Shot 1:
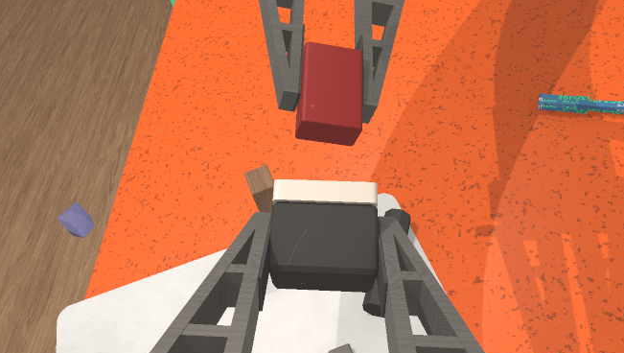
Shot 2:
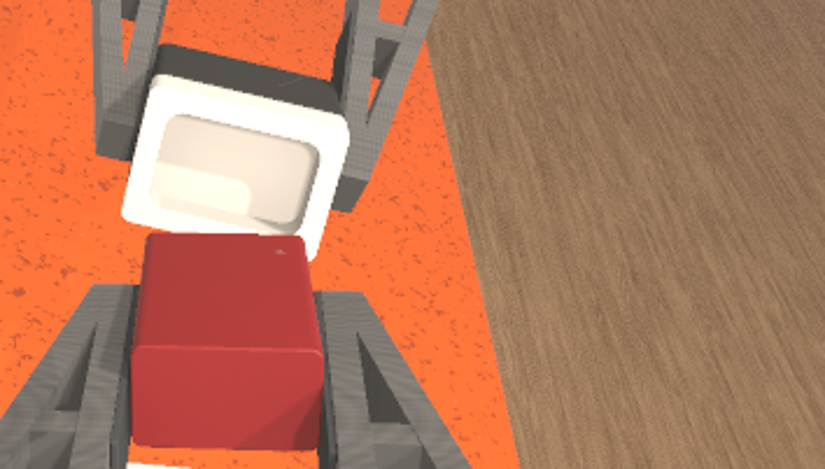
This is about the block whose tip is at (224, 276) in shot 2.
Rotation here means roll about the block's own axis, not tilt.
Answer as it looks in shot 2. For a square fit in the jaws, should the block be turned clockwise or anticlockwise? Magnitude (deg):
0°
